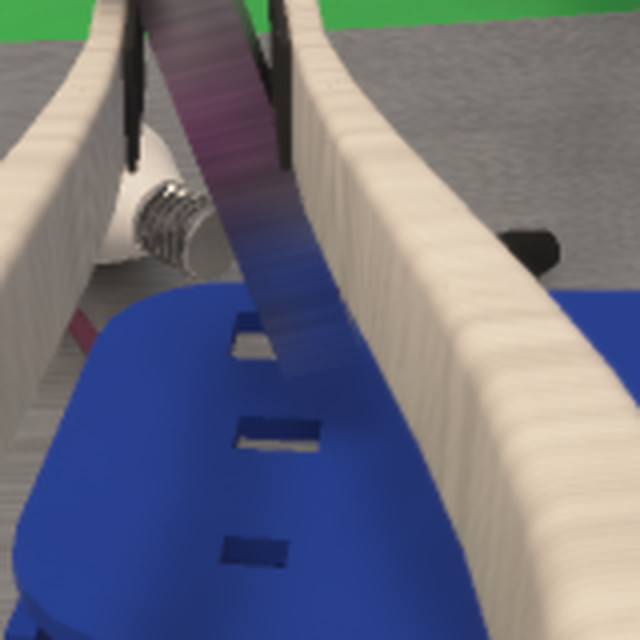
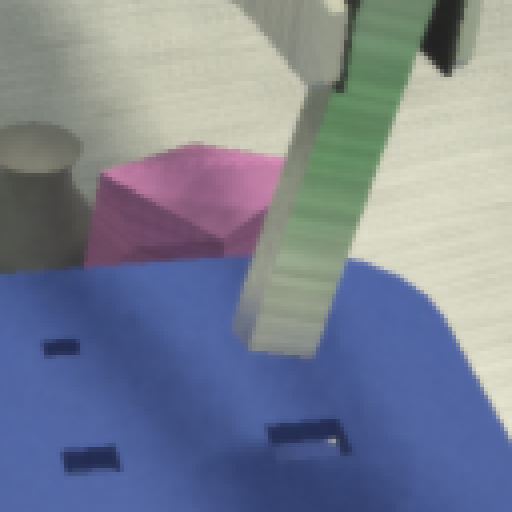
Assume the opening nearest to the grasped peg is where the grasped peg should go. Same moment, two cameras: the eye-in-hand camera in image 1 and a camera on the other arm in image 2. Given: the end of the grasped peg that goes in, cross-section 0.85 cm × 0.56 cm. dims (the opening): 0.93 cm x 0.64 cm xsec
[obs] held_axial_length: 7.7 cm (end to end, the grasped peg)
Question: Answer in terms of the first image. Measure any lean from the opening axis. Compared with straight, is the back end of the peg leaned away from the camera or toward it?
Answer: Toward the camera
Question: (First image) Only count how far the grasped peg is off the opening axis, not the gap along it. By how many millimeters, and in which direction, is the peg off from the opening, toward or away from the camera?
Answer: 3.3 mm toward the camera
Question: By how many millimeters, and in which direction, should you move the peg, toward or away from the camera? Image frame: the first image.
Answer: 3.3 mm away from the camera
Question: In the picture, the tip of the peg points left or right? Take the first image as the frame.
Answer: right
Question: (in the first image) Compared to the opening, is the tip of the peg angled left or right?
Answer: Right.
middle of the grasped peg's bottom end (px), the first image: x=323, y=352
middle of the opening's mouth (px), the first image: x=277, y=433
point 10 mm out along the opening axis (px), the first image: x=278, y=359
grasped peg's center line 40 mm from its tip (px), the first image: x=206, y=44
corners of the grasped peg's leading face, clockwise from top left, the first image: x=284, y=343, x=361, y=326, x=363, y=361, x=284, y=378
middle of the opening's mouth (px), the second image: x=308, y=439
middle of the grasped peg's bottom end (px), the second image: x=272, y=342
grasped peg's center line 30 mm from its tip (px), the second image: x=352, y=99
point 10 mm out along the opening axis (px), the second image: x=317, y=374
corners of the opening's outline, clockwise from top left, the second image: x=264, y=425, x=338, y=418, x=353, y=453, x=277, y=461
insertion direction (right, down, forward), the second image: [-0.06, 0.81, 0.58]
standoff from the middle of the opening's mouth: 1.30 cm
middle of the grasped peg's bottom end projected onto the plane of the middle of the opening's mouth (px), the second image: x=261, y=427
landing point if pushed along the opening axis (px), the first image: x=320, y=450
